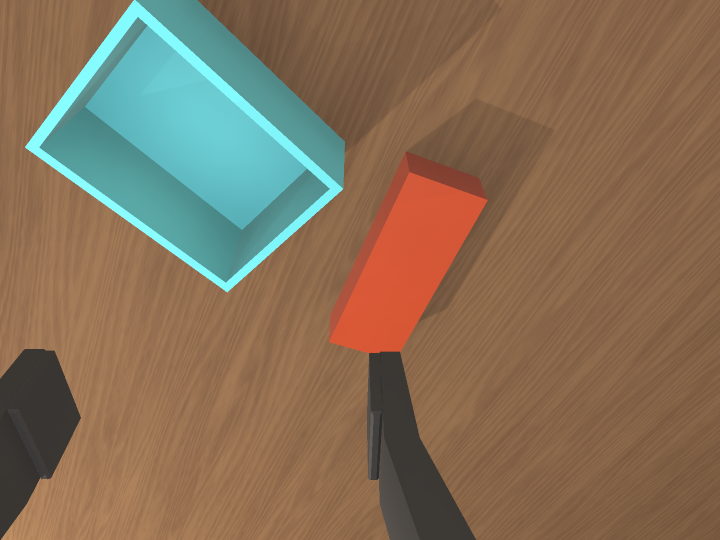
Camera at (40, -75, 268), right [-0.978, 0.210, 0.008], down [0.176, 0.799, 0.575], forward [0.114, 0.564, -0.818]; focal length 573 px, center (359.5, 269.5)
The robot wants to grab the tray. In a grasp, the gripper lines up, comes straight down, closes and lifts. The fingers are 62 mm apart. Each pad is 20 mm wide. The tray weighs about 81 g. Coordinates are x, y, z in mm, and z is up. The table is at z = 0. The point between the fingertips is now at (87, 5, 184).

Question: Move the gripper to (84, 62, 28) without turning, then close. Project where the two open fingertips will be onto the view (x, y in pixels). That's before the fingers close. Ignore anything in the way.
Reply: (263, 226) and (391, 227)

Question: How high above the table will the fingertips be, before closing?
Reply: 28 mm

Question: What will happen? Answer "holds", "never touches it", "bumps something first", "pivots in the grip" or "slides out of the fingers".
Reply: bumps something first

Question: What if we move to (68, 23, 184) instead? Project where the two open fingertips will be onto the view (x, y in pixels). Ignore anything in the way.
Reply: (187, 426) and (466, 427)
